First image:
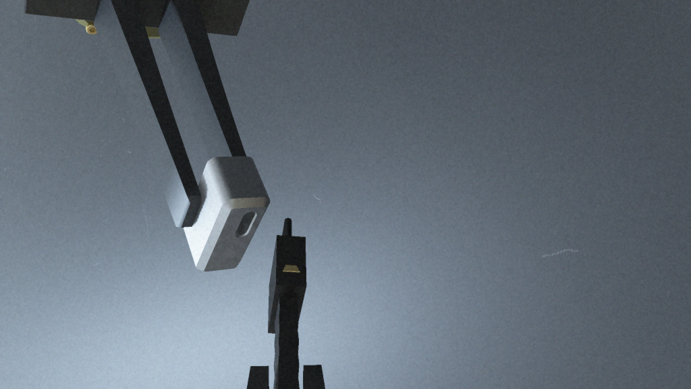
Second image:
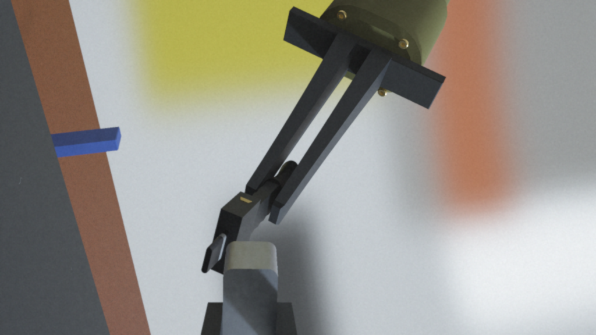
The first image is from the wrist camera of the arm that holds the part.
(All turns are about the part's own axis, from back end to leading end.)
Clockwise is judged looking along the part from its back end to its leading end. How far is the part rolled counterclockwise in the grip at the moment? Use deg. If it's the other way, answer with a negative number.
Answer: -6.1
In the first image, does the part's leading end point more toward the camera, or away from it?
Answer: away
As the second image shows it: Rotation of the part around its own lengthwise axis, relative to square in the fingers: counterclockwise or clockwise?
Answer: counterclockwise
